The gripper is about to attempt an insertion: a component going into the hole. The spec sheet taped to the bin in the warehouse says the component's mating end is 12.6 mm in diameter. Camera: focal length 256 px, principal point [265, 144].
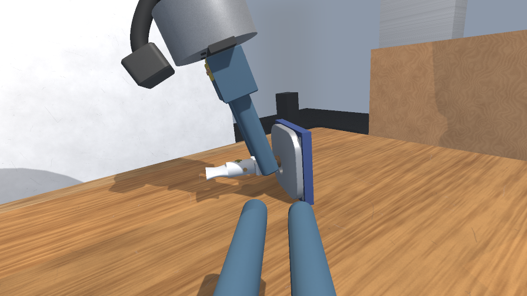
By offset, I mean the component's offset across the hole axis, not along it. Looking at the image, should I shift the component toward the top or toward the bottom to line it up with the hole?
Shift it toward the bottom of the image.
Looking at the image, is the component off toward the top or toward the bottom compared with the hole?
It's off toward the top of the image.
